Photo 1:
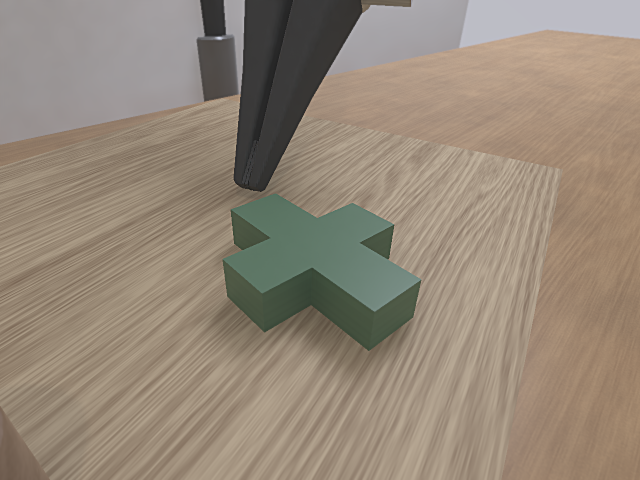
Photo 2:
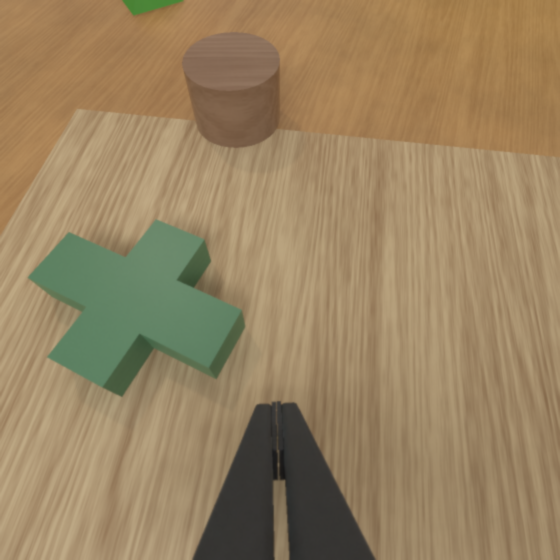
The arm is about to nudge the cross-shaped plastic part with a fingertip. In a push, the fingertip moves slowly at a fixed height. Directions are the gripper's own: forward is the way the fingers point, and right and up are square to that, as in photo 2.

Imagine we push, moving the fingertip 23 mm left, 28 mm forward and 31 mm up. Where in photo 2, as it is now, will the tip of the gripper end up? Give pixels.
(217, 311)

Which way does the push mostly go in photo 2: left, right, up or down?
up

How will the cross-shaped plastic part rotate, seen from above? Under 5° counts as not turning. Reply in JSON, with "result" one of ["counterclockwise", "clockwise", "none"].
{"result": "counterclockwise"}
